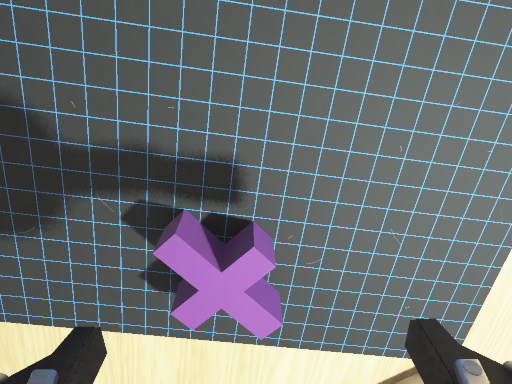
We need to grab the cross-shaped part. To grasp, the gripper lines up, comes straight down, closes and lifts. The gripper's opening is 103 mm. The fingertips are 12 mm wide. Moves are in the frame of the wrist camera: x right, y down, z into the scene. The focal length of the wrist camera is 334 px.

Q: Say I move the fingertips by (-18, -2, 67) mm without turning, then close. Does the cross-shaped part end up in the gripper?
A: Yes.

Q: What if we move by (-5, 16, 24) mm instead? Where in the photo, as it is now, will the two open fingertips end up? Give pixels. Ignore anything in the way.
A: (118, 352) and (368, 346)
